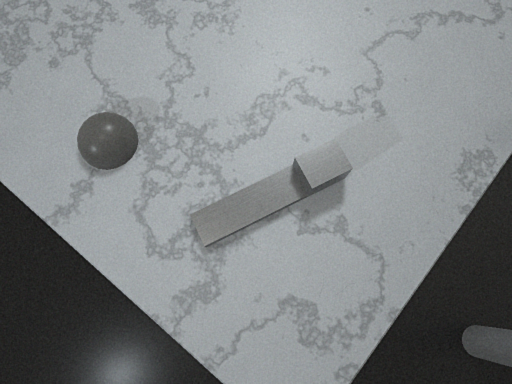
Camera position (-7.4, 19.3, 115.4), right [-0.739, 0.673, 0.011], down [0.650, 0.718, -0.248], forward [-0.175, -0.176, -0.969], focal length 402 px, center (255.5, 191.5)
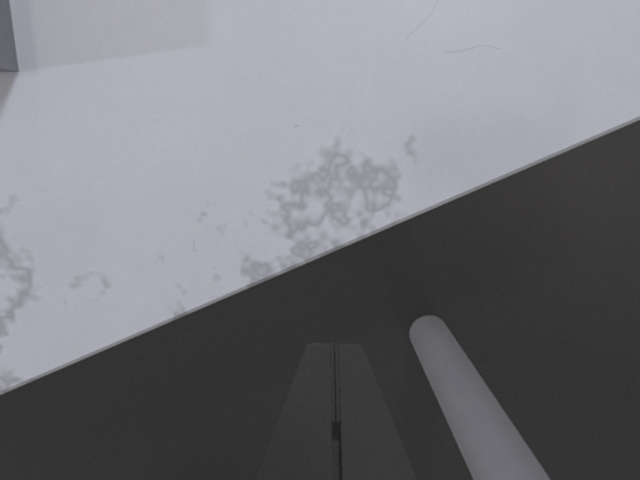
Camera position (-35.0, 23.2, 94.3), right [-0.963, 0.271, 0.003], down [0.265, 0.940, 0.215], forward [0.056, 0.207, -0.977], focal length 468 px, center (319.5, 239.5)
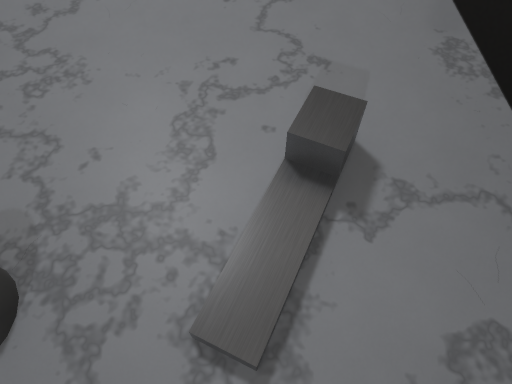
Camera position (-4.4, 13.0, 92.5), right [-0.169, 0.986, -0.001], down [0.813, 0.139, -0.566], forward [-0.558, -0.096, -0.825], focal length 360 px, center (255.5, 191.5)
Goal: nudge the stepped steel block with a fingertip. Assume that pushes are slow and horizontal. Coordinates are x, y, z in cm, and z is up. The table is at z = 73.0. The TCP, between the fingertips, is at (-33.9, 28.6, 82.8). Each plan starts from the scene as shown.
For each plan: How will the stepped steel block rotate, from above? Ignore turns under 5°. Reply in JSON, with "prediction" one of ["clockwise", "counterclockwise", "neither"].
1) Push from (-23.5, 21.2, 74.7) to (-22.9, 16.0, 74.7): {"prediction": "counterclockwise"}
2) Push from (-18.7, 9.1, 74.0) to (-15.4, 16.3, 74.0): {"prediction": "counterclockwise"}
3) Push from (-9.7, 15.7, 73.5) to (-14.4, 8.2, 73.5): {"prediction": "clockwise"}
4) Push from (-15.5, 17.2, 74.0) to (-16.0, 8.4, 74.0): {"prediction": "clockwise"}
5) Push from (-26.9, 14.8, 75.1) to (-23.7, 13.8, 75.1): {"prediction": "neither"}
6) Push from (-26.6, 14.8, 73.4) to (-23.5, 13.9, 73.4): {"prediction": "neither"}
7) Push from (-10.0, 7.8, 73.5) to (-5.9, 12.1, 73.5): {"prediction": "counterclockwise"}
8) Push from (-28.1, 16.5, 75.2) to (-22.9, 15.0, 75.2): {"prediction": "neither"}
